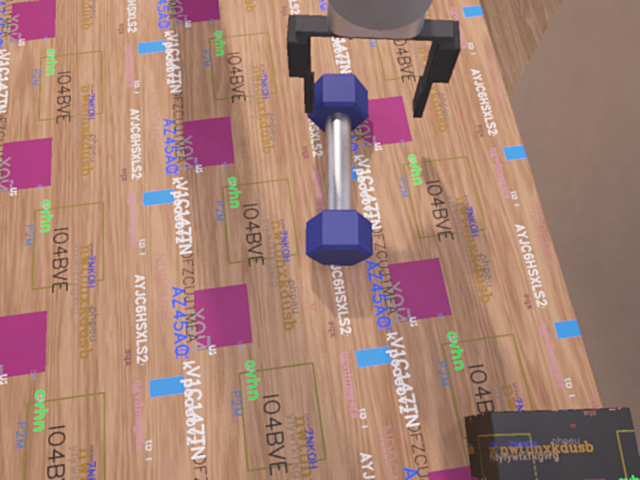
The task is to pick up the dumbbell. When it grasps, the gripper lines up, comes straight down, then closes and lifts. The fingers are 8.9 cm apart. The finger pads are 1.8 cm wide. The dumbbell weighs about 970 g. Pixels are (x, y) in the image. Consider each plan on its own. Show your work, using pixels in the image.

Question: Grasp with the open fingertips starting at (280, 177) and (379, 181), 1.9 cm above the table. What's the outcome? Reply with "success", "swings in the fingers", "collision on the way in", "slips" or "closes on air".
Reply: Way in: clear.
The fingers overlap it by 1.8 cm from their tips.
Width at the pads: 2.4 cm
Once gripped, the pads press on it head-on.
Weight: about 970 g
Center of mass: (338, 167), 0.9 cm horizontally from the middle of where it's gripped
The pads can hold that.
Answer: success

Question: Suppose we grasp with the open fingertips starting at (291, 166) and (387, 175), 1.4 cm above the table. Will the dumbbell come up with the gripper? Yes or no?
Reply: Way in: clear.
The fingers overlap it by 2.3 cm from their tips.
Width at the pads: 2.5 cm
Once gripped, the pads press on it about 5° from head-on.
Weight: about 970 g
Center of mass: (338, 167), 0.3 cm horizontally from the middle of where it's gripped
The pads can hold that.
Answer: Yes
